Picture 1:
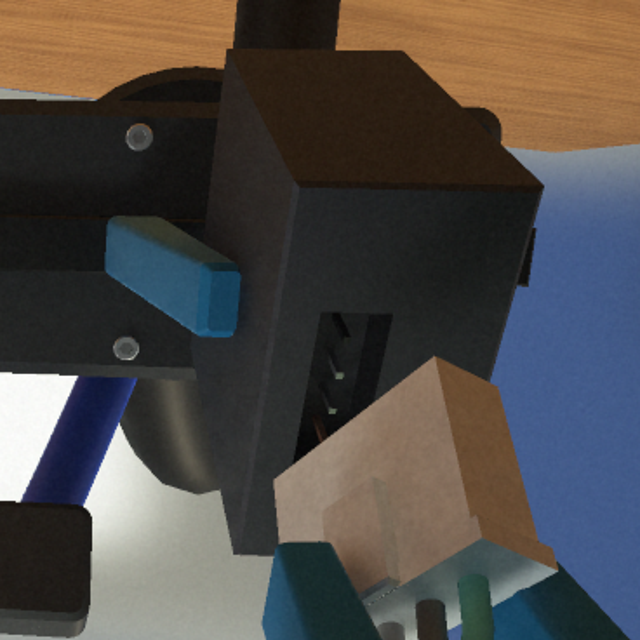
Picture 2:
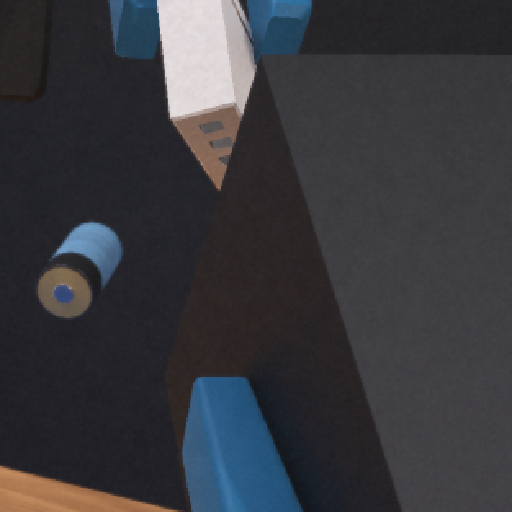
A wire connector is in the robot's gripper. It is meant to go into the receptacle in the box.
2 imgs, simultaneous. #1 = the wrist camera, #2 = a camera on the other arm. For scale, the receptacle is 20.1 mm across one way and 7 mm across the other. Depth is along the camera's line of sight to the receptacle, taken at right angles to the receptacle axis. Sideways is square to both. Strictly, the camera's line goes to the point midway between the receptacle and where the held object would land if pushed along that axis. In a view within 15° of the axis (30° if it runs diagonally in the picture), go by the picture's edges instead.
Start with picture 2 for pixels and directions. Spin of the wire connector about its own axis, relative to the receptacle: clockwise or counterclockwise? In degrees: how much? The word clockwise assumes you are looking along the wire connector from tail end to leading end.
Clockwise, 29 degrees
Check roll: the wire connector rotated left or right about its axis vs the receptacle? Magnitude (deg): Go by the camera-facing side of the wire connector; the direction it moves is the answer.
Left, 29 degrees
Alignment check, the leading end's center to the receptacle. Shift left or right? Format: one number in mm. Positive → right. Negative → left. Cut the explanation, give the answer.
+4.2
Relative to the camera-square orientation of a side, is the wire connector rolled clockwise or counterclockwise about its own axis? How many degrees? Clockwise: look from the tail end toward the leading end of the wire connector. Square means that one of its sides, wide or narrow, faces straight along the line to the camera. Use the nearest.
Clockwise, 10 degrees
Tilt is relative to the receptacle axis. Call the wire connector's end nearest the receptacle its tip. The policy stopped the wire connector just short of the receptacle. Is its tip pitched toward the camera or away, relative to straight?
Its tip is pitched away from the camera.
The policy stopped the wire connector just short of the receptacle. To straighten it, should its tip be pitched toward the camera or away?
Its tip should be pitched toward the camera.
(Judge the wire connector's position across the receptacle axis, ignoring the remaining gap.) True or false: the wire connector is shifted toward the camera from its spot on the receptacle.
False
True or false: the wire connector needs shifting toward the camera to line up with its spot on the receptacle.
True
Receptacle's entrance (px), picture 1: (339, 400)
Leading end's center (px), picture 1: (378, 433)
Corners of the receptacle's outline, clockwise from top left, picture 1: (320, 311), (393, 314), (355, 483), (289, 480)
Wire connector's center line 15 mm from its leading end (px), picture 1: (402, 578)
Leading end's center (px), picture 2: (226, 151)
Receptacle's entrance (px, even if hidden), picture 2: (292, 228)
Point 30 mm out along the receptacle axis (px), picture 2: (235, 33)
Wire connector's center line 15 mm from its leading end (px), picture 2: (210, 36)
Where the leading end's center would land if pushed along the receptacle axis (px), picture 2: (258, 276)
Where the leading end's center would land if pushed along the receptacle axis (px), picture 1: (336, 339)
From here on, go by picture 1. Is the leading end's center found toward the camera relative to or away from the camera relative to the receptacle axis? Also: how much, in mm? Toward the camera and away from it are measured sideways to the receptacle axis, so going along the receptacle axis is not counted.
Toward, 6.9 mm
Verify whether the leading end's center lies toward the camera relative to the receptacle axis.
Yes
